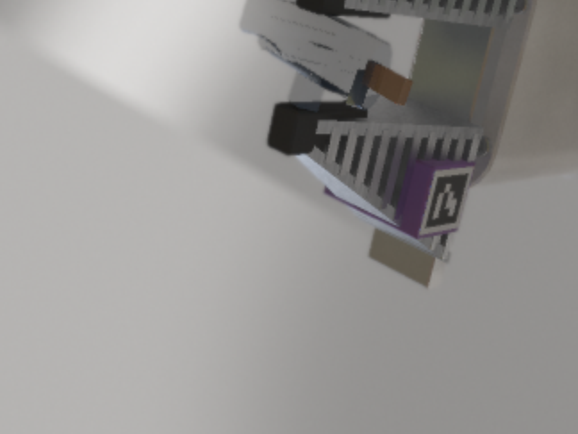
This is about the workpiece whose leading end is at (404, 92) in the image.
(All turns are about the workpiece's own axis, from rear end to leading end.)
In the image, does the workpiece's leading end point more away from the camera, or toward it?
toward
